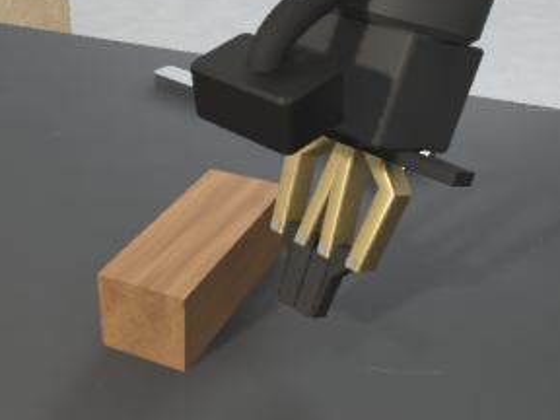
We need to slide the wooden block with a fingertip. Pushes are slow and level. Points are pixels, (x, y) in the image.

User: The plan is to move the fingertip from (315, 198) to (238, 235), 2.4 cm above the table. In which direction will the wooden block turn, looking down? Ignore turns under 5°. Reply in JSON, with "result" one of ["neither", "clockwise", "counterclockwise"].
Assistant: {"result": "neither"}
